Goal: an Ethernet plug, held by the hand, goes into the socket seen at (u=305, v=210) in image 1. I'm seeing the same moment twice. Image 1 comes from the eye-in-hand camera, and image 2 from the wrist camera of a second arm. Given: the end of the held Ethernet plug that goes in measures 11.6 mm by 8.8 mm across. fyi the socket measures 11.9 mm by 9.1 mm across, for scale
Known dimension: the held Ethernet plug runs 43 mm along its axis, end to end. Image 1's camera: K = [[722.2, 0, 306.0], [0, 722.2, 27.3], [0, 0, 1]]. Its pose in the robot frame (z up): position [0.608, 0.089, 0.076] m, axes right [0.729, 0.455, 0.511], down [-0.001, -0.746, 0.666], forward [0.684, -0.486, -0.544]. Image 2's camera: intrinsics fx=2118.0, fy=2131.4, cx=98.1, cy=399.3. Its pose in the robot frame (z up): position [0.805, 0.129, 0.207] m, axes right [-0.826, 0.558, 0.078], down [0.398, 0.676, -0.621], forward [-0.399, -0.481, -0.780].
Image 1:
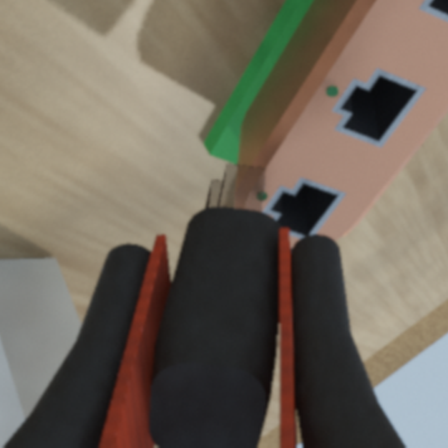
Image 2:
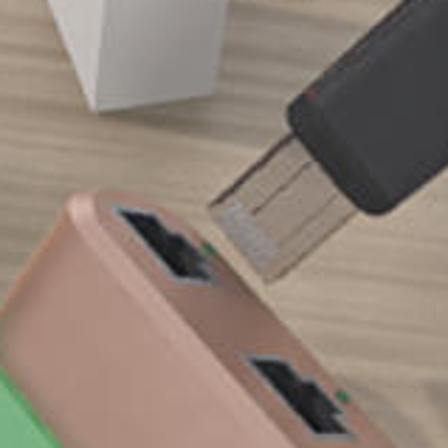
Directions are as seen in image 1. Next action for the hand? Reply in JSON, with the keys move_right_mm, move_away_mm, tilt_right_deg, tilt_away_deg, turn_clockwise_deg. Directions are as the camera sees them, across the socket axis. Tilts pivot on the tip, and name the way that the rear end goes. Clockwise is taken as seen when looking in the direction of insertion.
{"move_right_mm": 10.7, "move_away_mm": 6.1, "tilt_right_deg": 2, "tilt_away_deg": 12, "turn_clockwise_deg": 20}
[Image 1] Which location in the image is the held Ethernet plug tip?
(243,194)
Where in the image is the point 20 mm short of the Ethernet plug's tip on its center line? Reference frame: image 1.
(229,276)
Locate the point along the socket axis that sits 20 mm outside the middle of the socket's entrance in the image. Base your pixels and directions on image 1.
(307,310)
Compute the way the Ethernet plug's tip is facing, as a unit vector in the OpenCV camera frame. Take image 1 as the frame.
[0.02, -0.37, 0.93]
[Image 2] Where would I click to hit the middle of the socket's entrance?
(164,245)
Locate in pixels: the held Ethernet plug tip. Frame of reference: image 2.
(243,244)
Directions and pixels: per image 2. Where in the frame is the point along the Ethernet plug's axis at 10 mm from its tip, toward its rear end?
(304,190)
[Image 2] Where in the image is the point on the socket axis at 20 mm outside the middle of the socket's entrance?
(261,106)
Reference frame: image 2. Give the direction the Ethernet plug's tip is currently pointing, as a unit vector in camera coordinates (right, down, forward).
[-0.69, 0.60, 0.40]
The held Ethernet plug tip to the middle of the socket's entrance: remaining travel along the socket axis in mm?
2.2 mm
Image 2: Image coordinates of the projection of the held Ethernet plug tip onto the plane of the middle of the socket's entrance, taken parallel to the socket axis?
(232,258)
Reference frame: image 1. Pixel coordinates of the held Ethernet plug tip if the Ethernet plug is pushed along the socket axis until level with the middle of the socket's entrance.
(244,184)
